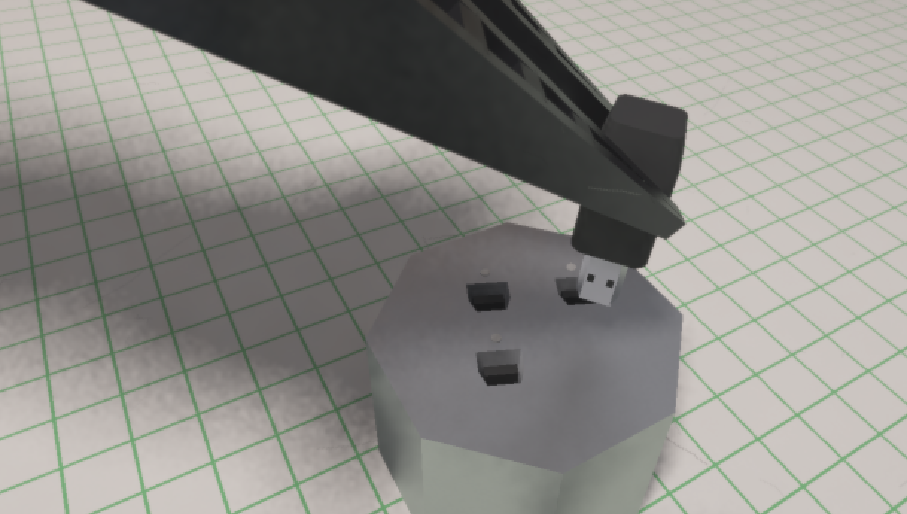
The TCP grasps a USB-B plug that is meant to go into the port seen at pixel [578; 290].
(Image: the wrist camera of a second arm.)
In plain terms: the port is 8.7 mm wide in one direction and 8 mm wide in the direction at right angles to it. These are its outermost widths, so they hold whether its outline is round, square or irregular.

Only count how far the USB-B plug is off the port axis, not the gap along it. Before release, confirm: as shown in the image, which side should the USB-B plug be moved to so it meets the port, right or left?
Left
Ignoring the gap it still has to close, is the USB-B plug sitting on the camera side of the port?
Yes
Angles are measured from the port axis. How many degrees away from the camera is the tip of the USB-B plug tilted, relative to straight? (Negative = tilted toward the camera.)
-2°
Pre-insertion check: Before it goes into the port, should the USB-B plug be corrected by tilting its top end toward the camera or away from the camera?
Its top end should be tilted 2° toward the camera.
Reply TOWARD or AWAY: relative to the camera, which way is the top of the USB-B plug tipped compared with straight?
AWAY
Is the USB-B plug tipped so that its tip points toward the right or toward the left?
Its tip points toward the left.
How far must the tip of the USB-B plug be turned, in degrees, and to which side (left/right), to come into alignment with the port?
4 degrees, right
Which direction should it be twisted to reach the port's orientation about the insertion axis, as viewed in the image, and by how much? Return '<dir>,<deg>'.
counterclockwise,25
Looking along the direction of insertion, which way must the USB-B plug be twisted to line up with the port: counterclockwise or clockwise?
counterclockwise
